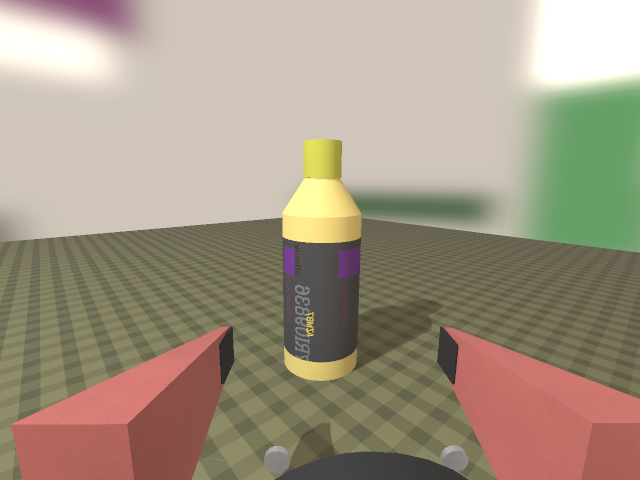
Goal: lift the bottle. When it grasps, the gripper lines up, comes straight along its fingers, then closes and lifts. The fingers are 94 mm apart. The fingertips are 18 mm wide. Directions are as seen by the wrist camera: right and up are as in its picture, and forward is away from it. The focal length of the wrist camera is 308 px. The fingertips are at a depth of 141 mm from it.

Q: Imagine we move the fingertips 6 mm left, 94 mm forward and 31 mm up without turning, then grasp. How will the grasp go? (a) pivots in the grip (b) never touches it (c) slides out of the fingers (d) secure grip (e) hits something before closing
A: d

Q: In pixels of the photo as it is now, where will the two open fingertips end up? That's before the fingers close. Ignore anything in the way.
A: [259, 261] and [382, 262]

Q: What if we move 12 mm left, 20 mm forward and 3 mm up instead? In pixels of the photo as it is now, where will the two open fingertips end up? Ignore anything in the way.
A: [220, 324] and [400, 325]

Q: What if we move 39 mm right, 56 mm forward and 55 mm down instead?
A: [319, 400] and [465, 400]

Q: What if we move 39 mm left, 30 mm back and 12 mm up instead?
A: [102, 340] and [364, 340]

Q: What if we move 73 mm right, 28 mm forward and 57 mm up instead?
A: [382, 222] and [551, 223]
